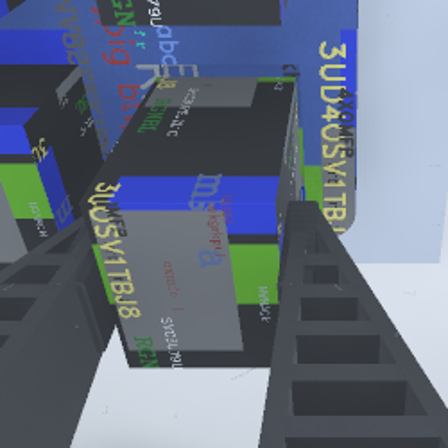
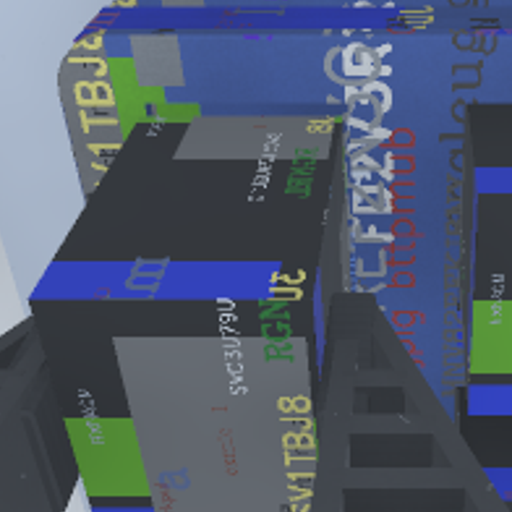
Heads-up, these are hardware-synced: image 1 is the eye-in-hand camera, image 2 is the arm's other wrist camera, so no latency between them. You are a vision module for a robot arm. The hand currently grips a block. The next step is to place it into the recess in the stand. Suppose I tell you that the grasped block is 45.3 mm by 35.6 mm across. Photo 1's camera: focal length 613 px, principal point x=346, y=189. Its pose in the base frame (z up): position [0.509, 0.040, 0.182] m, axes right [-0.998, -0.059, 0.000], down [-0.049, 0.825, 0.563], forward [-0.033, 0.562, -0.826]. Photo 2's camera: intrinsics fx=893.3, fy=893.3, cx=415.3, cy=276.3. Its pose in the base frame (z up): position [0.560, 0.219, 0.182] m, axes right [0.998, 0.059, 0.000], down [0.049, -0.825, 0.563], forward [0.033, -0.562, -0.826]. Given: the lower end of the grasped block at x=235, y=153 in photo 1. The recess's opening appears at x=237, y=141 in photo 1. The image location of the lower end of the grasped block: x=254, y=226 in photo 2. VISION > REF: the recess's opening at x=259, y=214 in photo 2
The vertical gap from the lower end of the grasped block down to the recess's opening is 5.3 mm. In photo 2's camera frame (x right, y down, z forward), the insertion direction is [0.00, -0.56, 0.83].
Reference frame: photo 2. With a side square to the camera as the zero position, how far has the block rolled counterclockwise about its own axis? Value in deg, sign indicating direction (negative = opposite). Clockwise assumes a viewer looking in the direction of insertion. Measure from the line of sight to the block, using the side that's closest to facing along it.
19.3
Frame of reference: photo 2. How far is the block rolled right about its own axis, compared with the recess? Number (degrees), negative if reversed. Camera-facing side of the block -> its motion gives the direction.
0.0
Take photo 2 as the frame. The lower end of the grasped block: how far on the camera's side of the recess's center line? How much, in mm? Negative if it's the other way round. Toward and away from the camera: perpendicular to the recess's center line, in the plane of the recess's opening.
0.6
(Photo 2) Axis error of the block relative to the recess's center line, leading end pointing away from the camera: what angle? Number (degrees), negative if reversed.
0.0
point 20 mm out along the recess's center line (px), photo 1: x=226, y=180
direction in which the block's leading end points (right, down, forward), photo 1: [0.00, -0.56, 0.83]
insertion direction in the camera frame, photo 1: [0.00, -0.56, 0.83]
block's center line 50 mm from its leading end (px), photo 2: x=202, y=405
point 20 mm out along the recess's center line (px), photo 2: x=242, y=272
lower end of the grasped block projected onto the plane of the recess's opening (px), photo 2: x=258, y=212
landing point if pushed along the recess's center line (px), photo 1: x=238, y=143
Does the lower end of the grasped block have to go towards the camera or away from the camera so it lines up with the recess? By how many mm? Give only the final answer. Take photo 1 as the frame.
towards, 0.6 mm
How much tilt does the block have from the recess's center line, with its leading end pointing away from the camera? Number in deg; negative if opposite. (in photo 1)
0.0
